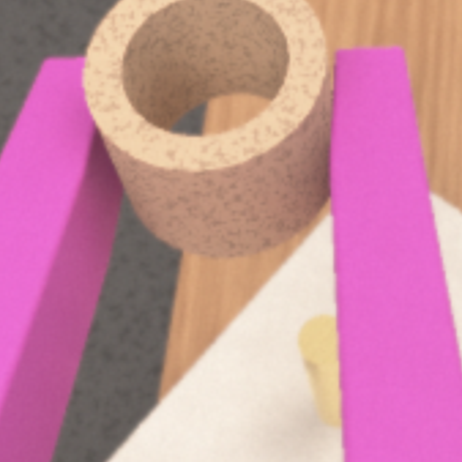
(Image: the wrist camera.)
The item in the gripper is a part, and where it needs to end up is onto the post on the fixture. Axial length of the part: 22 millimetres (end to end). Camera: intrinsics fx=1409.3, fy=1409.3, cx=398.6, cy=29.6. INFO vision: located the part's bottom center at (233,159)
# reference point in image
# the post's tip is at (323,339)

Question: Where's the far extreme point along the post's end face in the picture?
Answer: (317,315)
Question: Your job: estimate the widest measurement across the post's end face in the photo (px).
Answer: 53
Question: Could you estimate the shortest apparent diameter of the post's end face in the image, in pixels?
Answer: 49
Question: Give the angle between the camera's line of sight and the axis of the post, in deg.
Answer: 21.9
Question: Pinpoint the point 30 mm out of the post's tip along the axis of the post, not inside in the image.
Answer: (305,259)
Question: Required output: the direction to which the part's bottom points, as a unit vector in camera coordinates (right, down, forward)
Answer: [0.04, 0.55, 0.83]
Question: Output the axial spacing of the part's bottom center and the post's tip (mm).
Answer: 62
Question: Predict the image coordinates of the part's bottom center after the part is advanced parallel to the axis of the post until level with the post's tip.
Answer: (288,349)
